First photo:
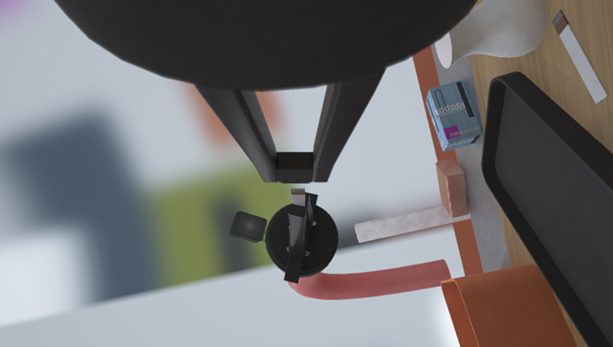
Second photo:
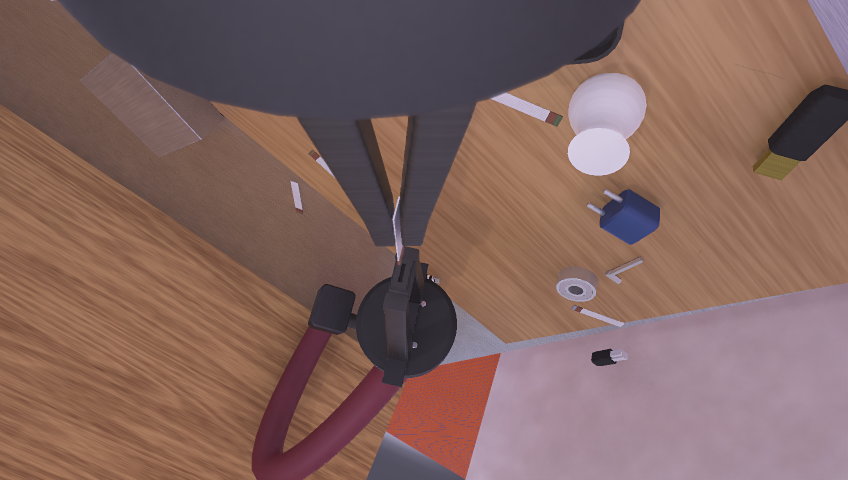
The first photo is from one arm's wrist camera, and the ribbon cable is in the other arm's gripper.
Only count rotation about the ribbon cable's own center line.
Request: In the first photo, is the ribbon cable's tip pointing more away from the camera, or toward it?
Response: Toward

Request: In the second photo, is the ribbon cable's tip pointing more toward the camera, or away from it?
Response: Away

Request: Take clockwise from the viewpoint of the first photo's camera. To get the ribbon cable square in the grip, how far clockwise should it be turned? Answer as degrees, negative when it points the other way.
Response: 13.0
